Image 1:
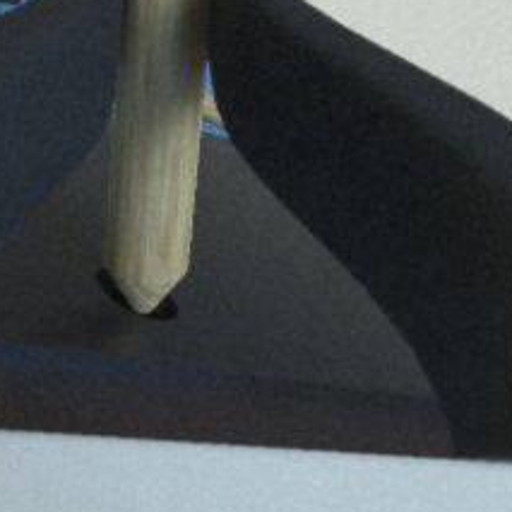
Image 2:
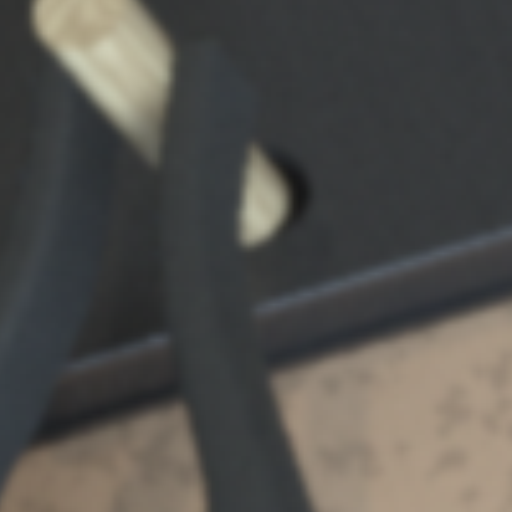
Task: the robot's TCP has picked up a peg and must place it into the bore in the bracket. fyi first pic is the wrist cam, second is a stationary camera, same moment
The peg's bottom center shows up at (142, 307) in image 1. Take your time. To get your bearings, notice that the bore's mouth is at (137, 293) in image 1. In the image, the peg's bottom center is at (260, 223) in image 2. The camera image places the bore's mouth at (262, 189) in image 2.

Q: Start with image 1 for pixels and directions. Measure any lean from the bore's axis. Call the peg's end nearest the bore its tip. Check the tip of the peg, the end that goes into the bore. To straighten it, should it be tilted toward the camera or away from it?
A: Toward the camera

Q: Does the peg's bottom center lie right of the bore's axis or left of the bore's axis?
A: right

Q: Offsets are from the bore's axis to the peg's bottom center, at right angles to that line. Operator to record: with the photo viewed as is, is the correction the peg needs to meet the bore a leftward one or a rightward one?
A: Leftward

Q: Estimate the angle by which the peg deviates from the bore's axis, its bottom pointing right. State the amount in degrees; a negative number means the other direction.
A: 19

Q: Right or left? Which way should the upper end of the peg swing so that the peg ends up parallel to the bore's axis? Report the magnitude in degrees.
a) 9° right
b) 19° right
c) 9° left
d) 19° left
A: b

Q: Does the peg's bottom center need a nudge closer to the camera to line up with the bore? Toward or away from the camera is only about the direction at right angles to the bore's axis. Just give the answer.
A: no

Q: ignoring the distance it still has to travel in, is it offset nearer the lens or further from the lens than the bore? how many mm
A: nearer the lens, 4.7 mm
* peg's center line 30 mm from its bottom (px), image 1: (159, 91)
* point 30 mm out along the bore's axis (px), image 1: (236, 97)
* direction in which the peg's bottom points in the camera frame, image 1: [-0.06, 0.94, 0.34]
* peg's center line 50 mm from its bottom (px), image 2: (122, 57)
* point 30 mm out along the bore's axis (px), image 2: (276, 77)
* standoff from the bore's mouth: 0.7 mm
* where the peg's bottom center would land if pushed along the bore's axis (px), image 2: (259, 225)
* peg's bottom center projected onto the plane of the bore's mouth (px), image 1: (140, 311)

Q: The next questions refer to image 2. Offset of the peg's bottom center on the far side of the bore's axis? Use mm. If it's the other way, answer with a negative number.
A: -4.9

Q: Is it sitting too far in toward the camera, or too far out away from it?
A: Too far in toward the camera

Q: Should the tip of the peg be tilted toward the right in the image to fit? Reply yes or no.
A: no
